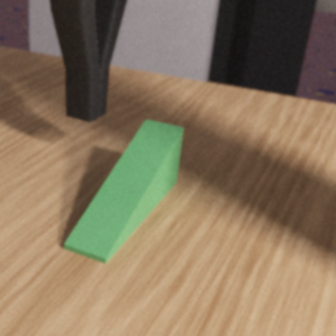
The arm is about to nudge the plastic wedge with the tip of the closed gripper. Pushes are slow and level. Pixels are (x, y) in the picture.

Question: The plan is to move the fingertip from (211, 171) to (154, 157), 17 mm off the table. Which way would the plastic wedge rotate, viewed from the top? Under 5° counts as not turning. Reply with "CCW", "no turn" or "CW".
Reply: CCW
